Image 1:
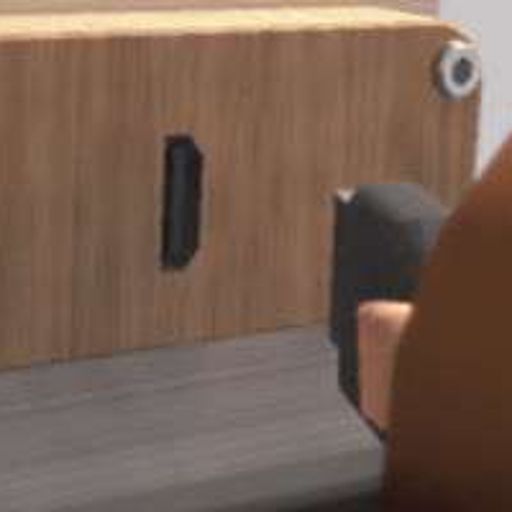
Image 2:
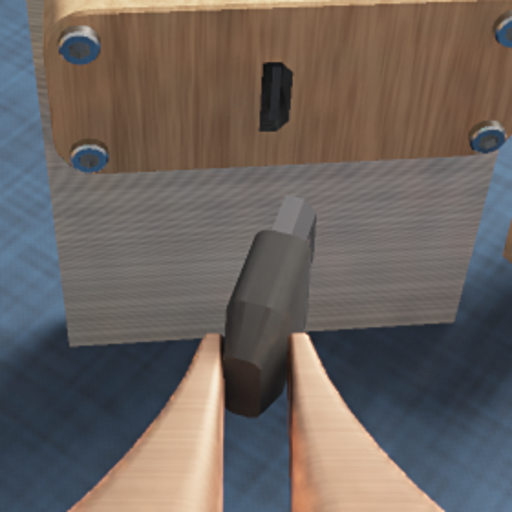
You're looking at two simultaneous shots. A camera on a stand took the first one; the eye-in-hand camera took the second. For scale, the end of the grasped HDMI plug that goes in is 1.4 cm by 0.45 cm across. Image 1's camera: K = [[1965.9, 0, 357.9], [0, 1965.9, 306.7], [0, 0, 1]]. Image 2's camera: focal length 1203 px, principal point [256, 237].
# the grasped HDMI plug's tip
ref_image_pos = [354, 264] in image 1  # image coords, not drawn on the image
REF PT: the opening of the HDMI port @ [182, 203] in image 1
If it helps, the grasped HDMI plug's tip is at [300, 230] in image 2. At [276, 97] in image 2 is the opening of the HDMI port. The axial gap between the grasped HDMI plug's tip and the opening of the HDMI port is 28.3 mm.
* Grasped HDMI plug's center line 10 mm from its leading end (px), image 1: [385, 295]
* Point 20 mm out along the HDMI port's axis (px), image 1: [299, 245]
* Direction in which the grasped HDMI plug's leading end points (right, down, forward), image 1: [-0.27, -0.29, 0.92]
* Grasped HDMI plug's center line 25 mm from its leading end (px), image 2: [248, 371]
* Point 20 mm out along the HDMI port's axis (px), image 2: [292, 188]
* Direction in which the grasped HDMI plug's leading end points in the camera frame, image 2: [0.29, -0.72, 0.63]
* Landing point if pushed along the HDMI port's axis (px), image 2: [276, 97]
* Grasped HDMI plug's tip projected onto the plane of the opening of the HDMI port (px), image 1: [182, 202]
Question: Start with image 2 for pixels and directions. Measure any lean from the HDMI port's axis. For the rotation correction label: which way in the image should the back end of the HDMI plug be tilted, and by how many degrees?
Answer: Right, 23°
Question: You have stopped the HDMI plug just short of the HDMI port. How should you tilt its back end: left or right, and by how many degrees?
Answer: Right, 23°
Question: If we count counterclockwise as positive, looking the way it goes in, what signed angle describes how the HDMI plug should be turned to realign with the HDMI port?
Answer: -2°
